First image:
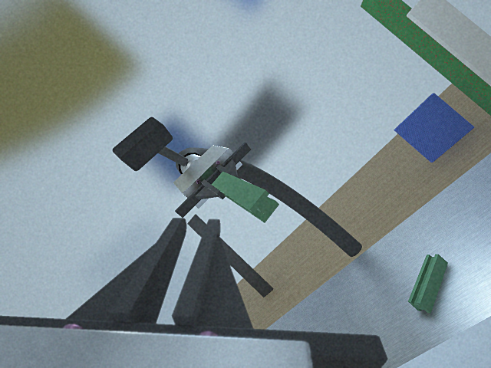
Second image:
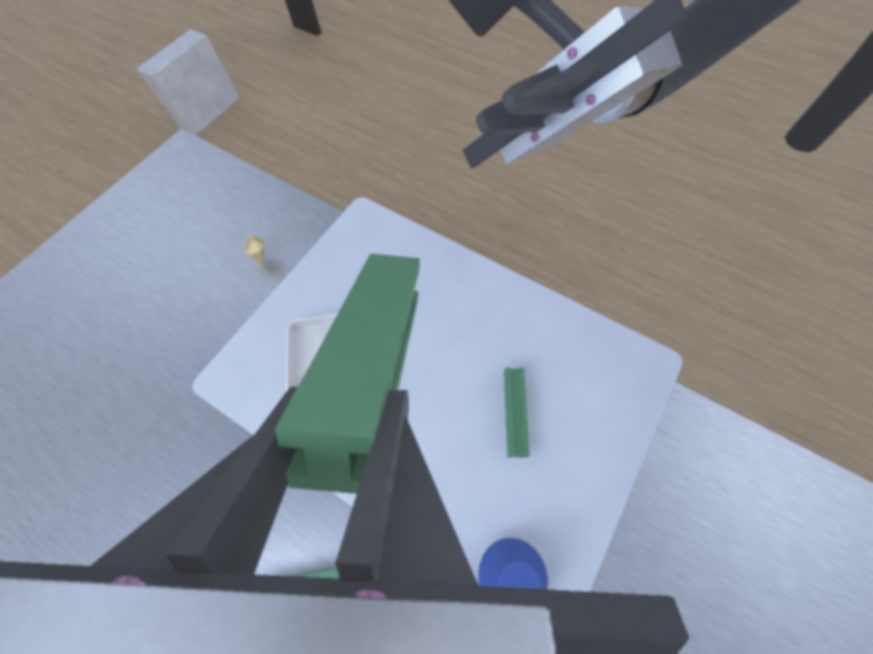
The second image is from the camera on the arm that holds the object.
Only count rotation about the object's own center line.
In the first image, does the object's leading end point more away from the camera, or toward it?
Toward
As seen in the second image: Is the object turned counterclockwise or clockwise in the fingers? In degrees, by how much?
5 degrees clockwise
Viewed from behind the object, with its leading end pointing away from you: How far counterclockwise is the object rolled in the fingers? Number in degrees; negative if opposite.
-5
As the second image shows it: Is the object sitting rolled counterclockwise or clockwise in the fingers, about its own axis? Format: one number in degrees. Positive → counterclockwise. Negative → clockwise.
-5
